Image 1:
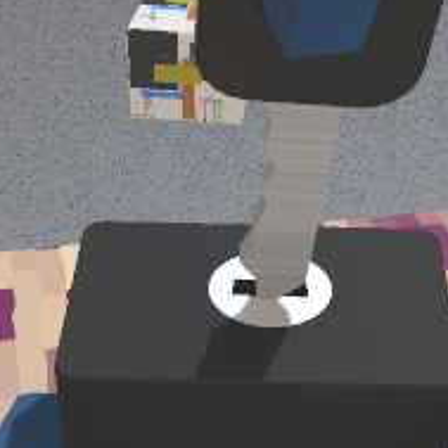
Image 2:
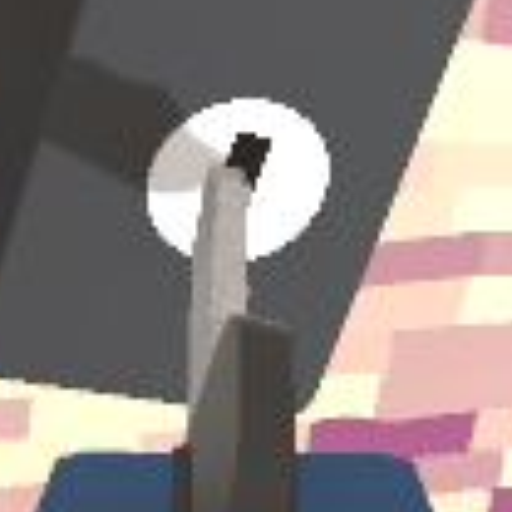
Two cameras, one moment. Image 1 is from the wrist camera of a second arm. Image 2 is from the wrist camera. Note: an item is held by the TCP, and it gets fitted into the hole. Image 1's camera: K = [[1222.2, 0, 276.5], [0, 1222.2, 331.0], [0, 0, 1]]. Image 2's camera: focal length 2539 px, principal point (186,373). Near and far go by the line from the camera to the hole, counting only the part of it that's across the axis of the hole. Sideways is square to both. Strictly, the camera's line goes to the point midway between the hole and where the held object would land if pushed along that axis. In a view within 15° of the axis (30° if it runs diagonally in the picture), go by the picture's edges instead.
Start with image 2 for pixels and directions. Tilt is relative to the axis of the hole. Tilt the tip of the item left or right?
Left
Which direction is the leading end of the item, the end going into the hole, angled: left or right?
right
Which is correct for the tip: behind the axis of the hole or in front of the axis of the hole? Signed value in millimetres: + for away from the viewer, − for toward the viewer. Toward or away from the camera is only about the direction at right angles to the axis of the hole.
-1.4
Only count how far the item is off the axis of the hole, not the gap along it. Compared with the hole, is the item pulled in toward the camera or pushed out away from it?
Pulled in
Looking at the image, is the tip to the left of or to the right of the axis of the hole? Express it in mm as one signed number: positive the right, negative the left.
-0.9
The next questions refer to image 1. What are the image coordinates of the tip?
(266,290)
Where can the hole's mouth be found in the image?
(270,288)
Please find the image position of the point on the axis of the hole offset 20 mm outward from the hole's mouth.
(275,131)
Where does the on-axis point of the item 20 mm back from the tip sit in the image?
(289,160)
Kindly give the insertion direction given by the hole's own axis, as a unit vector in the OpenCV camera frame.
[-0.03, 0.77, 0.64]
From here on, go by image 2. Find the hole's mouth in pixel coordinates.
(237,182)
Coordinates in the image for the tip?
(223,179)
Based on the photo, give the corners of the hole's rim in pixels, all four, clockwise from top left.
(236,130), (274,137), (238,233), (201,227)
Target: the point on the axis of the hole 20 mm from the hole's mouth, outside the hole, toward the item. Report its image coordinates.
(306,328)
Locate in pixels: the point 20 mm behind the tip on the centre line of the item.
(221,335)
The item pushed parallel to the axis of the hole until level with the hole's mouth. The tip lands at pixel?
(220,173)
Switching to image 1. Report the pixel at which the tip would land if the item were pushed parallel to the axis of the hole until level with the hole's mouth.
(265,296)
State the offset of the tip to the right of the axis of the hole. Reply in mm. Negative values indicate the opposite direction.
-0.4
